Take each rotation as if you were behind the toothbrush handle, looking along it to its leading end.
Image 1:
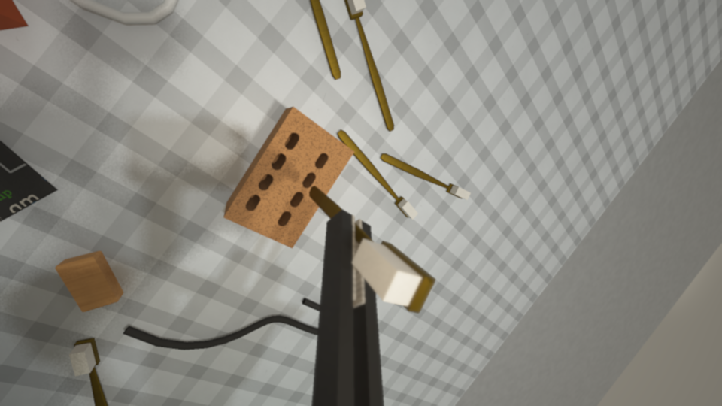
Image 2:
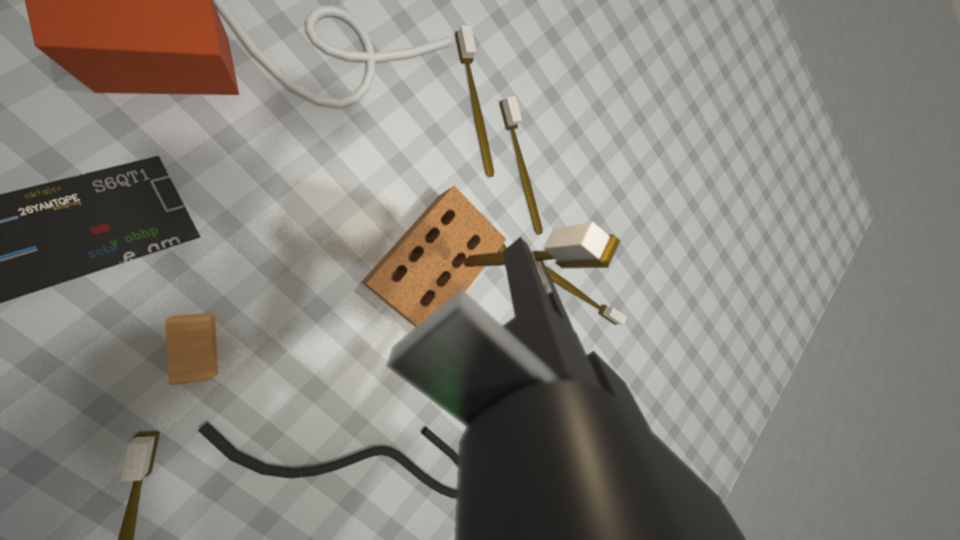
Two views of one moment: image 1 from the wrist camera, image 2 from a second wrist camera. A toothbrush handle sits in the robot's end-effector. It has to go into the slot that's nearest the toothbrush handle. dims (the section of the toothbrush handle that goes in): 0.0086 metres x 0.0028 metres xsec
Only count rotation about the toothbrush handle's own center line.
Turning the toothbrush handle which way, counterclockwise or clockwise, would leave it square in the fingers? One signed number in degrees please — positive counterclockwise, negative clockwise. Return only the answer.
-9
